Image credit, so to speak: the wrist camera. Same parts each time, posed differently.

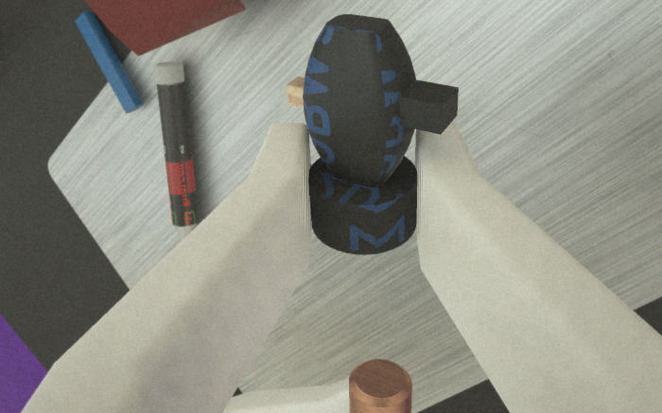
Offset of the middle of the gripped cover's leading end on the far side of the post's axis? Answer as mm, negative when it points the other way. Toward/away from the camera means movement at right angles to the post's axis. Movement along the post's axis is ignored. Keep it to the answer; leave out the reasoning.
1.2

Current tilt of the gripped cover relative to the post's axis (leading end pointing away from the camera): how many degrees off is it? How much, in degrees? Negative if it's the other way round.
5

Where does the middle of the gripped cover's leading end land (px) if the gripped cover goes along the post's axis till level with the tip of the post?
(365, 373)

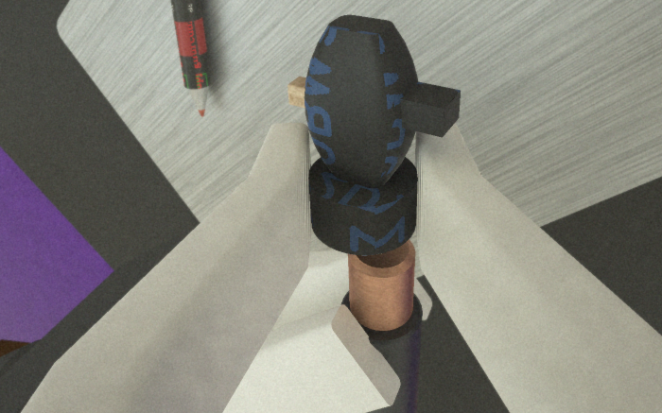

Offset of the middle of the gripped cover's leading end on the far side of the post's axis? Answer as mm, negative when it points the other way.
-0.7

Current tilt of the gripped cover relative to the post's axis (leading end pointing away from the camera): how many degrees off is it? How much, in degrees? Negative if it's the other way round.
-6

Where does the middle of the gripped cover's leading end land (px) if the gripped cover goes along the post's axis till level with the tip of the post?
(363, 249)
